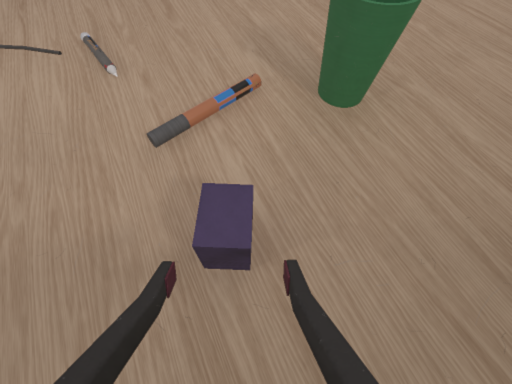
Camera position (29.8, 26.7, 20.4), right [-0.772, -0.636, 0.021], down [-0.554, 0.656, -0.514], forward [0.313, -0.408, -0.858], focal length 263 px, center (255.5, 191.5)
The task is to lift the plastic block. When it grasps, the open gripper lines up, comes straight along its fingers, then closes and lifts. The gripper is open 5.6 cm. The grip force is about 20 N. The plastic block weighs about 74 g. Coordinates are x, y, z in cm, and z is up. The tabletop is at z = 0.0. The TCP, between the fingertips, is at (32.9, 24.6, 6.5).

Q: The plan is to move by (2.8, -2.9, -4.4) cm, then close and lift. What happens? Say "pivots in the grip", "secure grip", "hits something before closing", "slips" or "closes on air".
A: secure grip

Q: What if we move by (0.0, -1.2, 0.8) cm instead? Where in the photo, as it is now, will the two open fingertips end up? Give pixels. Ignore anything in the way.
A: (189, 247) and (298, 246)

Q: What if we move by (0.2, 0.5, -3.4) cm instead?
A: (180, 288) and (270, 286)
